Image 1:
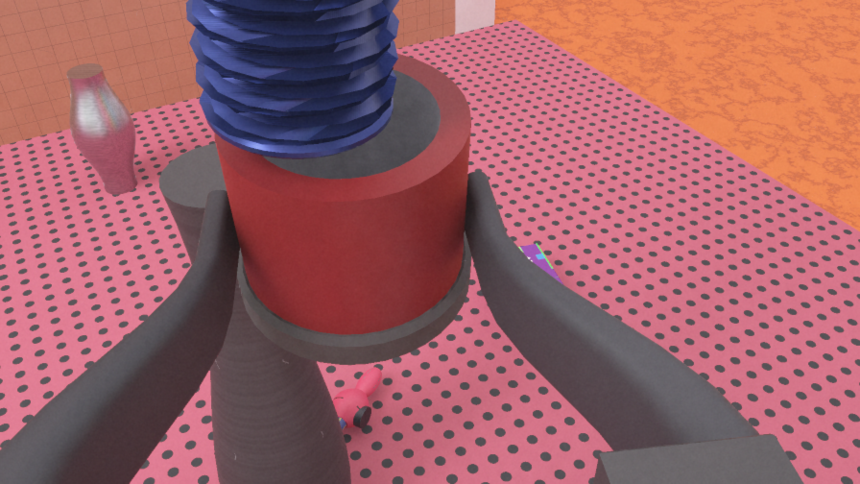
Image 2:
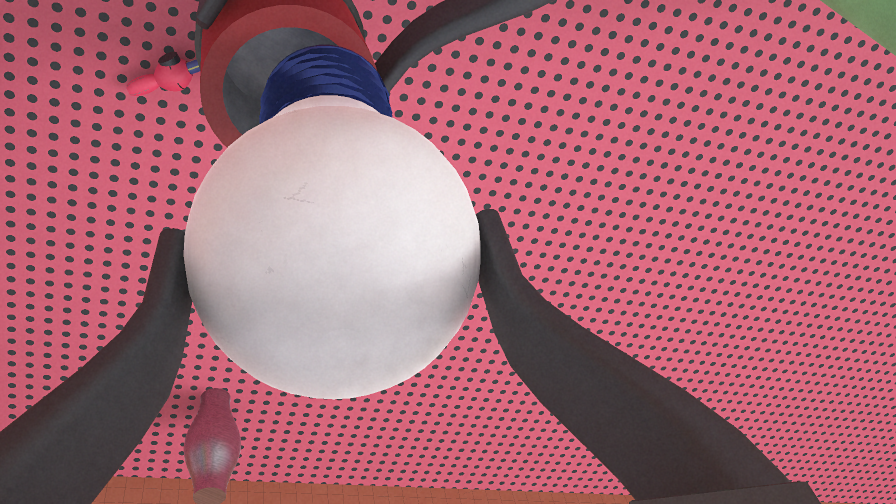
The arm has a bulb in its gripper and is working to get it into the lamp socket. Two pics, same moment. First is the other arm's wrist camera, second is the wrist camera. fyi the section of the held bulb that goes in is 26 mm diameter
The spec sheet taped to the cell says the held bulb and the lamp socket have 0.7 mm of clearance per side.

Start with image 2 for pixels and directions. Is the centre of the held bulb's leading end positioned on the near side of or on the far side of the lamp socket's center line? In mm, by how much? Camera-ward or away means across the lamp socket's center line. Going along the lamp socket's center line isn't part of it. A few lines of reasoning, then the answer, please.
Image 2: leading end at (326, 102), lamp socket at (292, 93)
Image 1: leading end at (300, 109), lamp socket at (343, 115)
Let g be the gap along the axis, d the offset away from image 2's camera, and s the offset to the right in image 2
s ≈ 6.2 mm
In image 2 it looks 3.0 mm out along the axis: 0.38 g + 0.93 d - 0.05 s = 3.0
In image 1 it looks 1.2 mm out along the axis: 0.81 g + 0.41 d - 0.42 s = 1.2
Solving: g = 3.6 mm, d = 2.1 mm
Answer: 2.1 mm to the far side
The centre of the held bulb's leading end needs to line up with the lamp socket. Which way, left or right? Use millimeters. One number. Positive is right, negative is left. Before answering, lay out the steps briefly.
Leading end at (326, 102), lamp socket at (292, 93)
Gap along the axis ≈ 3.8 mm
Pushed straight in, it lands at (323, 95)
Its miss has a component of 30.3 px right
Scale that way ≈ 4.89 px/mm
Offset = 30.3 / 4.89 = 6.2 mm
Answer: -6.2
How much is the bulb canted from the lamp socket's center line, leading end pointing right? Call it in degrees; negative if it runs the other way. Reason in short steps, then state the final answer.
Leading end at (326, 102)
50 mm back along its center line: (335, 238)
If it were straight, that would be at (363, 229)
The difference has a component of 29.8 px left
At about 6.59 px/mm, that's 29.8 / 6.59 = 4.5 mm
Its back end leans asin(4.5 / 50) = 5° that way, so its leading end points right
Answer: 5
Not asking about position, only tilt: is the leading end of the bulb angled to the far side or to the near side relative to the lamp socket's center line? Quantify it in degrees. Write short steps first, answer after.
If it were straight, the bulb would be seen about 23° from end-on
It's seen about 24° from end-on
Its back end leans 24 - 23 = 1° to the far side, so its leading end points to the near side
Answer: 1 degree to the near side
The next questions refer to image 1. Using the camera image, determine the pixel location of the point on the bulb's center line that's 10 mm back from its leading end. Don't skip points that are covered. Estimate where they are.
(296, 40)
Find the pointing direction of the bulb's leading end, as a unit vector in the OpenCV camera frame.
[-0.06, 0.76, 0.65]
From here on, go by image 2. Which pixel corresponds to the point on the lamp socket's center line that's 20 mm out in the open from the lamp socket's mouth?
(300, 134)
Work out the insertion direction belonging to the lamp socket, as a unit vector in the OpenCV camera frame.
[-0.24, -0.54, 0.81]
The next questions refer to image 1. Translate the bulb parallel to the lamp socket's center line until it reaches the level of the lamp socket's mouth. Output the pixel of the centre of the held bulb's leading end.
(303, 131)
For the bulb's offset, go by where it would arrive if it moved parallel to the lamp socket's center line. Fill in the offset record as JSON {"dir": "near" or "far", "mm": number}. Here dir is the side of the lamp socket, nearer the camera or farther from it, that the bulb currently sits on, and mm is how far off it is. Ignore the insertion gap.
{"dir": "near", "mm": 2.9}
